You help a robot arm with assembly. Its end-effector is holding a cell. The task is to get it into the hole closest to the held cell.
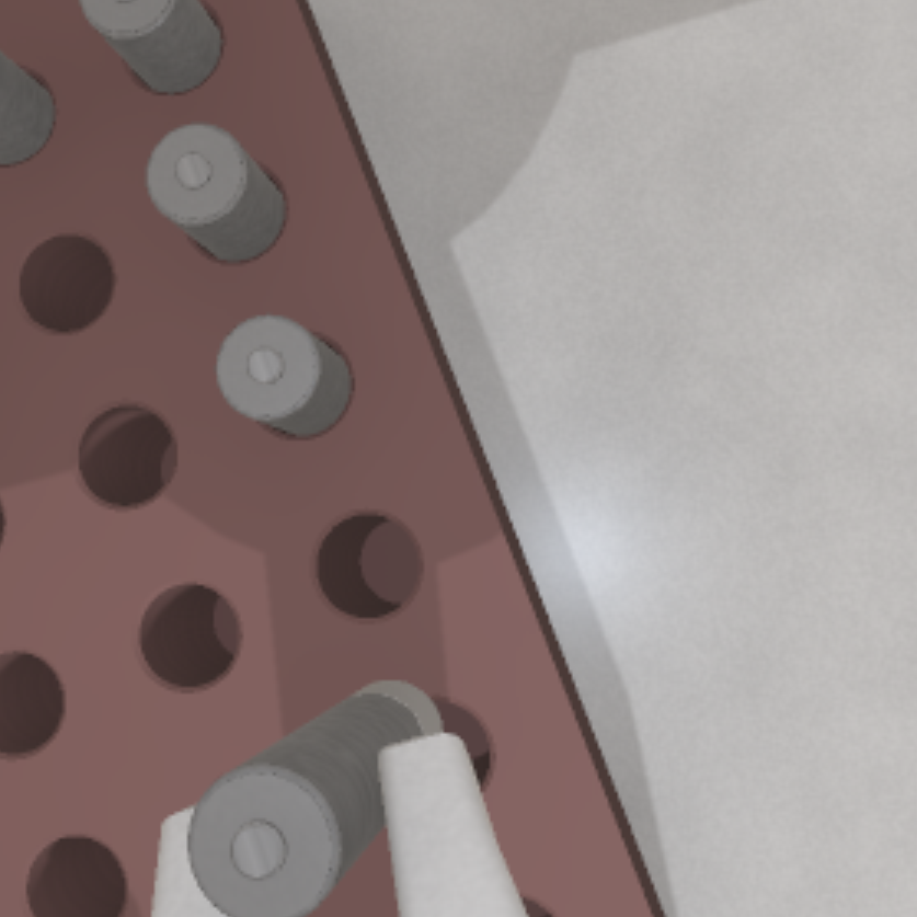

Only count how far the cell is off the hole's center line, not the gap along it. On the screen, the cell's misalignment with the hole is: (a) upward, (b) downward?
(a) upward
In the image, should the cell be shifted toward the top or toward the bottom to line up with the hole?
Toward the bottom
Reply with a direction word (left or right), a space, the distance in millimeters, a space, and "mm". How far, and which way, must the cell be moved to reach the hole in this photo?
right 4 mm
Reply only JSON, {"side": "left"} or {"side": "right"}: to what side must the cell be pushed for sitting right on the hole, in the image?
{"side": "right"}
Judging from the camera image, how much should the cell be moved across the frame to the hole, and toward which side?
4 mm toward the right
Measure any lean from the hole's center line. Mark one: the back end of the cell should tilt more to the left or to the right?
right
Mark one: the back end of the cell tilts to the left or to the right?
left
